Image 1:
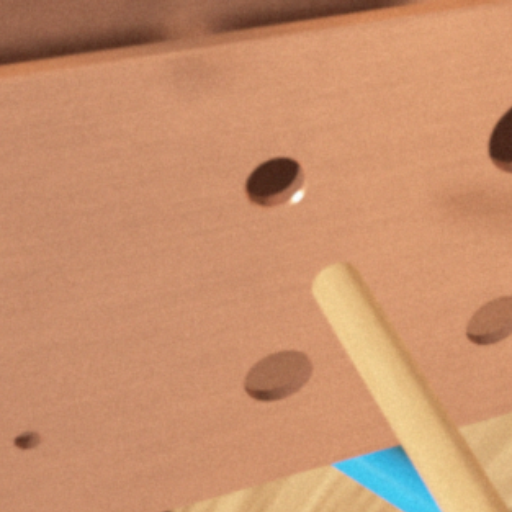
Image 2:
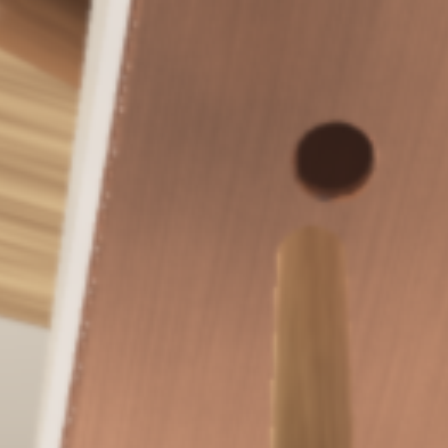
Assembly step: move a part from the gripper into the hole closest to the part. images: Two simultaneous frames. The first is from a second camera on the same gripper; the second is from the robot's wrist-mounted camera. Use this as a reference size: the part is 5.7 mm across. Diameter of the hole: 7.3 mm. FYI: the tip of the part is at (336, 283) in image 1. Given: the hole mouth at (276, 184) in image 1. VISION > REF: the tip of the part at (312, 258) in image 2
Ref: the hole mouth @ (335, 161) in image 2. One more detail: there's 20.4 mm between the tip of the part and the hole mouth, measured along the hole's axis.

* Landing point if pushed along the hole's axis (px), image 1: (270, 162)
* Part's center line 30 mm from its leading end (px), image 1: (454, 475)
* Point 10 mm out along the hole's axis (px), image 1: (308, 241)
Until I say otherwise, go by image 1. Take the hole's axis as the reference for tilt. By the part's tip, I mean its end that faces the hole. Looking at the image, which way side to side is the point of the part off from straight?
Left
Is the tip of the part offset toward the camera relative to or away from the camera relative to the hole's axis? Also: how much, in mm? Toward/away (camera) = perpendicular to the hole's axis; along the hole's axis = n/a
Toward, 4 mm
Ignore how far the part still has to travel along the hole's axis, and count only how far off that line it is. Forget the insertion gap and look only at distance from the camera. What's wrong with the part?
Too close to the camera.
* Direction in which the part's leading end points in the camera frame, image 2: [0.00, -0.52, 0.86]
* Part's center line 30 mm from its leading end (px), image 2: (312, 435)
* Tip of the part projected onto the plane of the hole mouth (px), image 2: (296, 163)
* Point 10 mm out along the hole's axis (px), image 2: (345, 206)
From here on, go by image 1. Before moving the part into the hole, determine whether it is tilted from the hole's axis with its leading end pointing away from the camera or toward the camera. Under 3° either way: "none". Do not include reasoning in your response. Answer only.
Away
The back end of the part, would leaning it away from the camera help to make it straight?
Yes
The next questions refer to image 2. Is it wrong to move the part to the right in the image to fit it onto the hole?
No
